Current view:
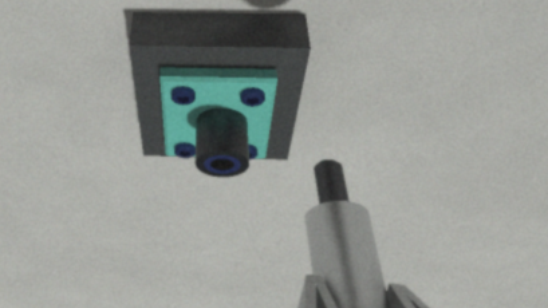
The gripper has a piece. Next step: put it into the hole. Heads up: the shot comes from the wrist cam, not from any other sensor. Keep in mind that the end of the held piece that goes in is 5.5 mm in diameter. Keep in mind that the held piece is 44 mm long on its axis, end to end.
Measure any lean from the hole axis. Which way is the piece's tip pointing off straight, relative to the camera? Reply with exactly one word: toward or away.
away
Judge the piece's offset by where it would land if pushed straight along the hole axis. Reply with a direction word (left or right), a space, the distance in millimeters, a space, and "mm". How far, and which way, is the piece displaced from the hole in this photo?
right 22 mm
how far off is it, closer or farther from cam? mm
closer, 23 mm
